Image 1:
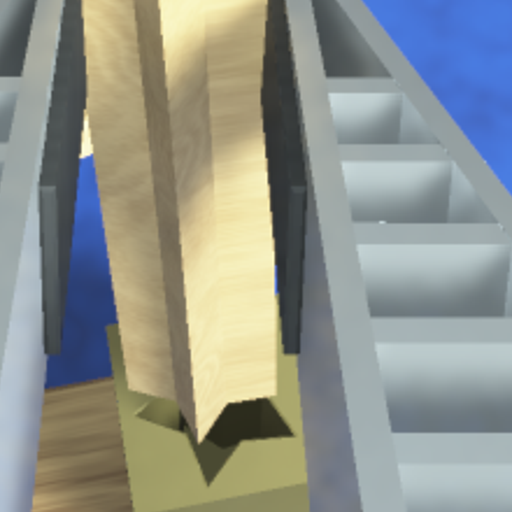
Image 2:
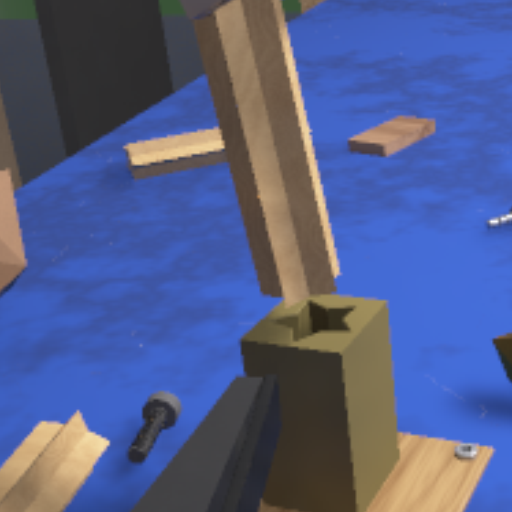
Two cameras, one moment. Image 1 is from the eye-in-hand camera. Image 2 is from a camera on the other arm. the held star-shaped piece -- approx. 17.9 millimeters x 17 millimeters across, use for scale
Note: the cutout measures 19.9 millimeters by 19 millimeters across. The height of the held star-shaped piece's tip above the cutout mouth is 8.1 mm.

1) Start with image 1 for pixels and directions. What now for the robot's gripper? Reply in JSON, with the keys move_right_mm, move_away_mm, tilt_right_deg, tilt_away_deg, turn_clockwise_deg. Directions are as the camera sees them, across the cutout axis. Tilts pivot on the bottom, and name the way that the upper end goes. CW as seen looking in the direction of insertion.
{"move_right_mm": 1.7, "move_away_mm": -0.8, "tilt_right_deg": 2, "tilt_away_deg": -7, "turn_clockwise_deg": 4}

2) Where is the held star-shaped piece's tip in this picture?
(203, 369)

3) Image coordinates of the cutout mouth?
(217, 398)

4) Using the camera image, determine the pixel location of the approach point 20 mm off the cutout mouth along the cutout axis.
(217, 338)

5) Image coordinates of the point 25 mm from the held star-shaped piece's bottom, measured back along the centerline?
(195, 263)

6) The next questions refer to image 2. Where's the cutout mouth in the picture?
(315, 319)

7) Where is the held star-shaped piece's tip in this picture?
(304, 288)

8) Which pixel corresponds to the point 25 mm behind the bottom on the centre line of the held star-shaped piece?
(278, 178)

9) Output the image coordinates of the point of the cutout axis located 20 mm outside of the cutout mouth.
(306, 235)

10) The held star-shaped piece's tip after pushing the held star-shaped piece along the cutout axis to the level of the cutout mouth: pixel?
(308, 322)

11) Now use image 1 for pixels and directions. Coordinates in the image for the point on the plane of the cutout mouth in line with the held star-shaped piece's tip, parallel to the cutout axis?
(204, 392)
